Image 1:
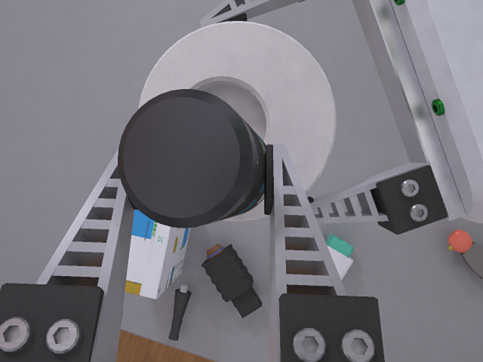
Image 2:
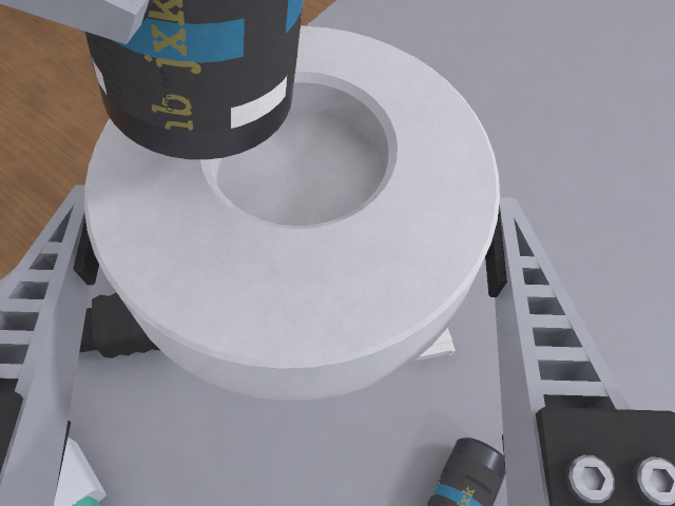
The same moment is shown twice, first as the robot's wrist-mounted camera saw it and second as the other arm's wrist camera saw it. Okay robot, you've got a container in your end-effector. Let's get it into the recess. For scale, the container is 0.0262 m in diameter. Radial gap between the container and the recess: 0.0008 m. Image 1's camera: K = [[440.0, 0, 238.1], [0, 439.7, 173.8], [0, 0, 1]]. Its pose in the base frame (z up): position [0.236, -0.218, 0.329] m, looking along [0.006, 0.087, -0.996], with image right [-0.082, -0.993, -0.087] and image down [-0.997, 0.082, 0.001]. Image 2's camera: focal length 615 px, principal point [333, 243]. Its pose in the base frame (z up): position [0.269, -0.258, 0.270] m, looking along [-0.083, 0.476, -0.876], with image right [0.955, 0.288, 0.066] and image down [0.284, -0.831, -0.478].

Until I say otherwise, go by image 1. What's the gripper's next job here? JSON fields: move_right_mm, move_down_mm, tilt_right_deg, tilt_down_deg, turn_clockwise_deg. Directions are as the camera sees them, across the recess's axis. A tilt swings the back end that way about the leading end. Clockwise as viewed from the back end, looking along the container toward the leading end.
{"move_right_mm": -3.3, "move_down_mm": -13.7, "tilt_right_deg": 5, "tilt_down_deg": 5, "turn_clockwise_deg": 0}
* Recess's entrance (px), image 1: [221, 125]
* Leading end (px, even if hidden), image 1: [229, 170]
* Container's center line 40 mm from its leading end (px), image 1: [193, 160]
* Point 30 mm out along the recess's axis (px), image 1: [206, 118]
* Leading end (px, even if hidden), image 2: [200, 97]
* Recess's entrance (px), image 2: [299, 144]
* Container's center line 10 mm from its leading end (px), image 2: [196, 41]
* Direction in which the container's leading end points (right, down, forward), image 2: [-0.14, 0.52, 0.84]
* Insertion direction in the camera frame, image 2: [-0.02, 0.49, 0.87]
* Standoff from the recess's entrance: 8.0 mm
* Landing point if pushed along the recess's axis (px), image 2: [209, 133]
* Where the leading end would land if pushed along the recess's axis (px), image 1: [232, 169]

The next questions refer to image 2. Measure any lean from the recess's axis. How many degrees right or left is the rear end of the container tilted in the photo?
7° right.
